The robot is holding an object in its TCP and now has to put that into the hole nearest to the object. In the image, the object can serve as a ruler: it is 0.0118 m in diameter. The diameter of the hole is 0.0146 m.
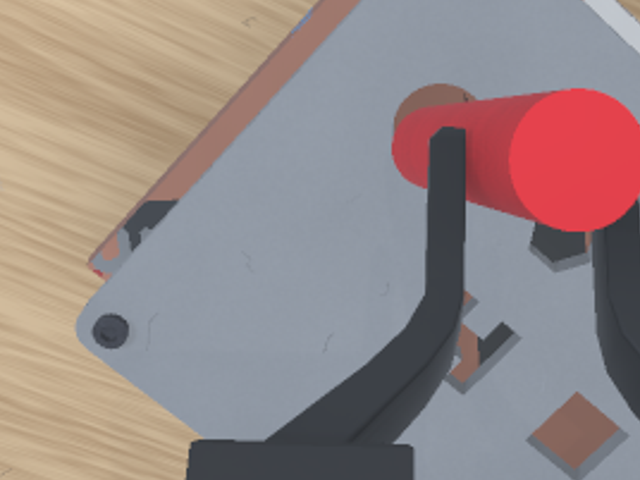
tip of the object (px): (432, 147)
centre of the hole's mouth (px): (440, 130)
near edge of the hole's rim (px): (439, 83)
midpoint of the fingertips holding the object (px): (528, 145)
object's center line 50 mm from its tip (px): (508, 154)
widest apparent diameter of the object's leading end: 83 px
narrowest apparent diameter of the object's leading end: 81 px
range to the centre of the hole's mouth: 19.0 cm
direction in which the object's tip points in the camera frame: [-0.17, -0.04, 0.98]
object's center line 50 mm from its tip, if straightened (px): (433, 286)
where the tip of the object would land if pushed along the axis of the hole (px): (432, 123)
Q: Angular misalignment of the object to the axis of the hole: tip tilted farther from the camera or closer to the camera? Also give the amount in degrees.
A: farther, 16°
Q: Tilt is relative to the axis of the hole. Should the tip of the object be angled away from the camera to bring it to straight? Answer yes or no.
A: no
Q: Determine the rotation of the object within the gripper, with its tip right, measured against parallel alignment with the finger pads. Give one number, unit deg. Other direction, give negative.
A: -8
